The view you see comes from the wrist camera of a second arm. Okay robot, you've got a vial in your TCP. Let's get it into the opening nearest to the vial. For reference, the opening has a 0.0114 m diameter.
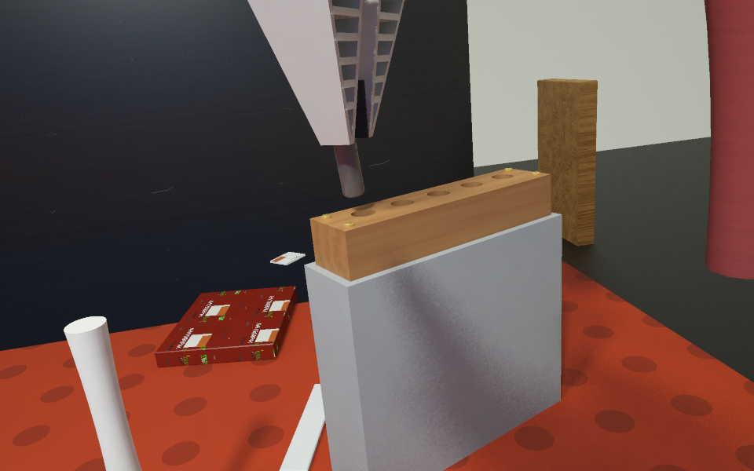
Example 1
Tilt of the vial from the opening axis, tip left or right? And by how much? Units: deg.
right, 5°

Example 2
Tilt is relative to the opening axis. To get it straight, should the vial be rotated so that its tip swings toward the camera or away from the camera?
Toward the camera

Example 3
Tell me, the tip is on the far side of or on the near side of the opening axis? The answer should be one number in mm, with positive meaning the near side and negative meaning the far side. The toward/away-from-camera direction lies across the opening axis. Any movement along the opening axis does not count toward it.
-1.5

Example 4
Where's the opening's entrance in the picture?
(363, 213)

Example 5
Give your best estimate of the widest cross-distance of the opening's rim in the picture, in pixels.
25 px

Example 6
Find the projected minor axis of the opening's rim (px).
6 px

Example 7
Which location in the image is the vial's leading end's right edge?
(363, 191)

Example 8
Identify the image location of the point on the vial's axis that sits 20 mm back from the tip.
(346, 152)

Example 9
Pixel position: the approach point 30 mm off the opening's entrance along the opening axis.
(356, 147)

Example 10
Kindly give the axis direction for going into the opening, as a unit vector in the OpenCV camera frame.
[0.09, 0.95, 0.30]

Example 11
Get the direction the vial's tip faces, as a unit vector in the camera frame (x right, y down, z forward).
[0.16, 0.87, 0.47]

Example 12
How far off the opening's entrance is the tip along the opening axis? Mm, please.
9.3 mm
